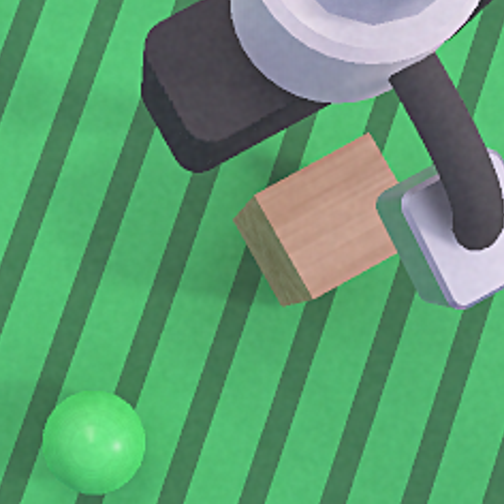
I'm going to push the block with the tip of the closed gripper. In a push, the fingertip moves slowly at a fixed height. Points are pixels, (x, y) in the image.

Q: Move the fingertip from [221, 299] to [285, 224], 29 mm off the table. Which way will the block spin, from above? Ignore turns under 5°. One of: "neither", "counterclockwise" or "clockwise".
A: clockwise
